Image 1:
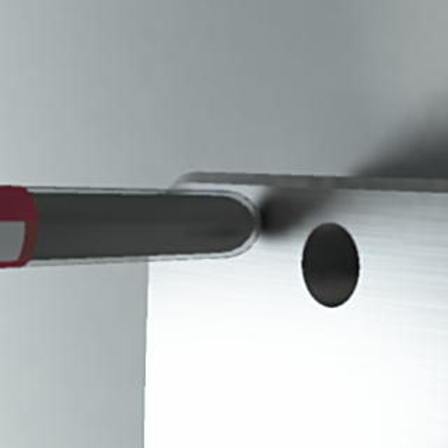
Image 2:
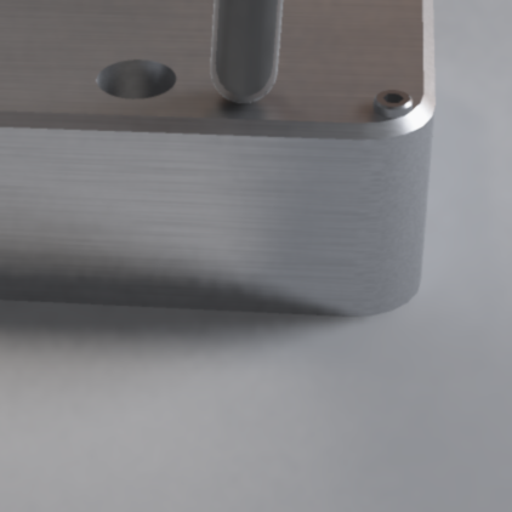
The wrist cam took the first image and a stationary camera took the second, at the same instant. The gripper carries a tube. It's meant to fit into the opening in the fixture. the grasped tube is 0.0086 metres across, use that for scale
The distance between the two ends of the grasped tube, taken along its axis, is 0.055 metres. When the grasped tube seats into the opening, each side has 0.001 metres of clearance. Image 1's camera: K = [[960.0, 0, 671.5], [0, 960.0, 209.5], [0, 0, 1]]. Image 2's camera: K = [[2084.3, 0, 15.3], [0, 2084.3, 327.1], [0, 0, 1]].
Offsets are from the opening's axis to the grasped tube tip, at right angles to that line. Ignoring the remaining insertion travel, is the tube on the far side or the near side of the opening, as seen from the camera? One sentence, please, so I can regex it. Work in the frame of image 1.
It is on the far side.

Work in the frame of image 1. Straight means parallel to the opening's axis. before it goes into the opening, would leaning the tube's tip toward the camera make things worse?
yes

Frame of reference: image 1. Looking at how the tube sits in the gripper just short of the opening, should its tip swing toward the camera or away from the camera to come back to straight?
Its tip should swing 2° away from the camera.

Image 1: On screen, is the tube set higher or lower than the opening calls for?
higher

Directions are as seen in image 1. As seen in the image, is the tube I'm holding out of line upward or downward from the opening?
upward
